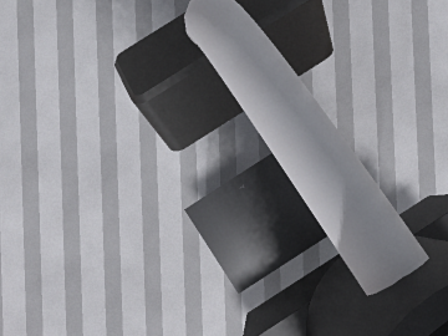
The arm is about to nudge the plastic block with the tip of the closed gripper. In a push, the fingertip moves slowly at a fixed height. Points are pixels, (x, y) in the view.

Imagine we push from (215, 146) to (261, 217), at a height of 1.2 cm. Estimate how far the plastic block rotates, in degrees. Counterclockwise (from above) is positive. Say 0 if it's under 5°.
0
